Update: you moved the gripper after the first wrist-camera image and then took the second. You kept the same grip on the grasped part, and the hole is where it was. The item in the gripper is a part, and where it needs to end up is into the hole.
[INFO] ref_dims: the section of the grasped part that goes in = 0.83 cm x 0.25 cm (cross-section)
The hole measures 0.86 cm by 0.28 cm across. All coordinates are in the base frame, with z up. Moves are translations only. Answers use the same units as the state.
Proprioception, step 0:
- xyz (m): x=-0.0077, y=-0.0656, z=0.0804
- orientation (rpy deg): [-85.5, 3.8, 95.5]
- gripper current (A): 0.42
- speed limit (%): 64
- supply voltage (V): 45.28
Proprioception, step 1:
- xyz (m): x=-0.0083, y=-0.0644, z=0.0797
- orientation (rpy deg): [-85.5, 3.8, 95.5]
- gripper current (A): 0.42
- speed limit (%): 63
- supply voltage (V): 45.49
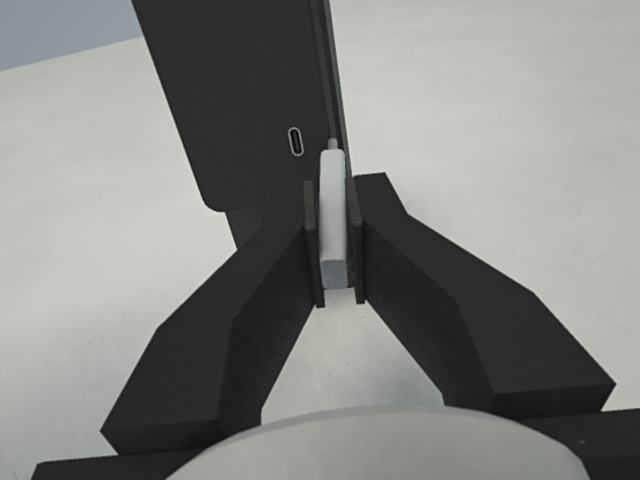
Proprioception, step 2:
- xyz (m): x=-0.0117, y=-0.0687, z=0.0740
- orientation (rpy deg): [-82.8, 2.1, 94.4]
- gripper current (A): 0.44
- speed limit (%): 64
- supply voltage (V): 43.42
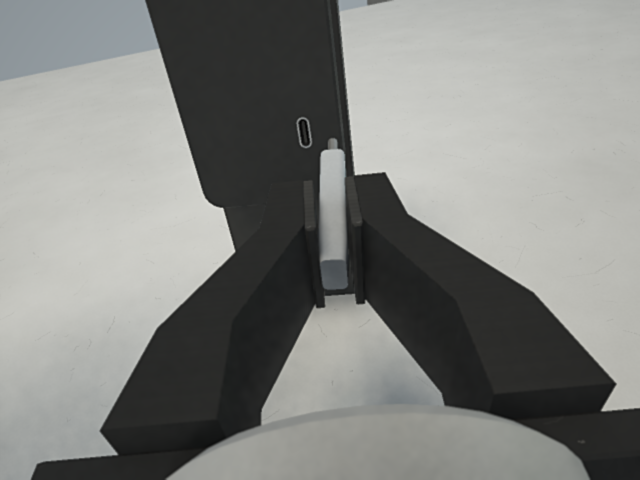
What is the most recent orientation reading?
[-82.8, 2.1, 94.4]

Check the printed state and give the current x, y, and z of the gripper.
x=-0.0117, y=-0.0687, z=0.0740

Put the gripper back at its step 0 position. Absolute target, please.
x=-0.0077, y=-0.0656, z=0.0804
